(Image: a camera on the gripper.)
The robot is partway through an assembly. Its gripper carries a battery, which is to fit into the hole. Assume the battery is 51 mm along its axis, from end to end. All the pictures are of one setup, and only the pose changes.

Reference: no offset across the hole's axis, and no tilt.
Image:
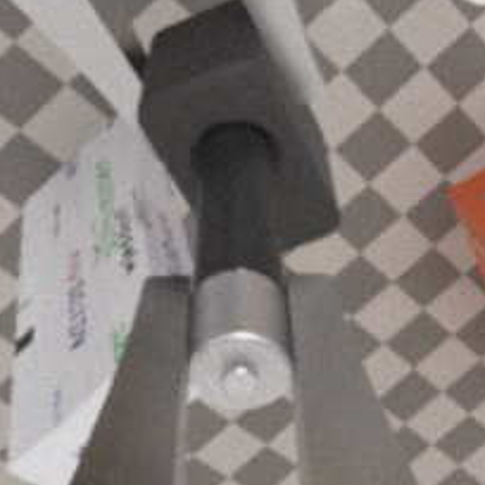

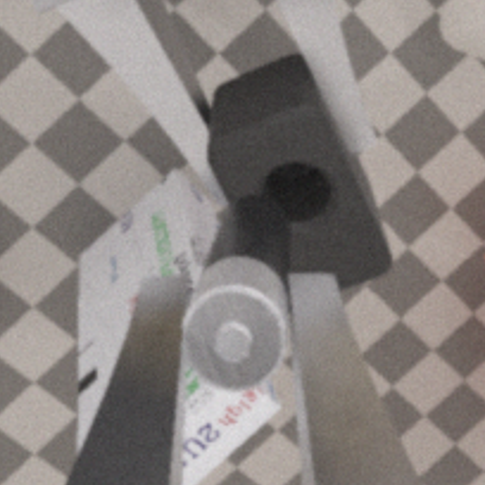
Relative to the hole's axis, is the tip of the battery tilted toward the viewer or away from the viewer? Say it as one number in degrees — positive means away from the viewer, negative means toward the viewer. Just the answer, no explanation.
17.6

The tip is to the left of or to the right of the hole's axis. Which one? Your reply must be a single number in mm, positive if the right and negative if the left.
-8.9

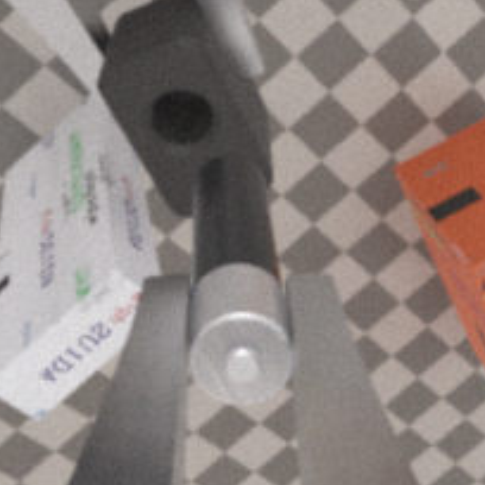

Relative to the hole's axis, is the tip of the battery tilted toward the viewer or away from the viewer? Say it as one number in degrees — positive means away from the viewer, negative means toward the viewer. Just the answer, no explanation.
10.3

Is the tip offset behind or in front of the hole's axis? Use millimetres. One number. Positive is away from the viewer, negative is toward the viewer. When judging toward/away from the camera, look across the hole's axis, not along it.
-1.4

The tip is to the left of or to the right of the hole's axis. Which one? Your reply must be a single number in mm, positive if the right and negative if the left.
10.9

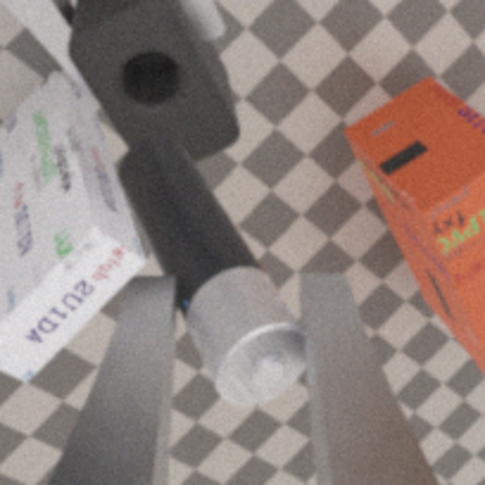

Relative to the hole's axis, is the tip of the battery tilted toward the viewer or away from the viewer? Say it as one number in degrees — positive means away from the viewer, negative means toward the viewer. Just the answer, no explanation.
0.6

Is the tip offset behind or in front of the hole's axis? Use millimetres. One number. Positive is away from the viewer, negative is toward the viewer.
-2.4

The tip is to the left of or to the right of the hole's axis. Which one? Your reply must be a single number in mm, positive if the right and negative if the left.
-0.1
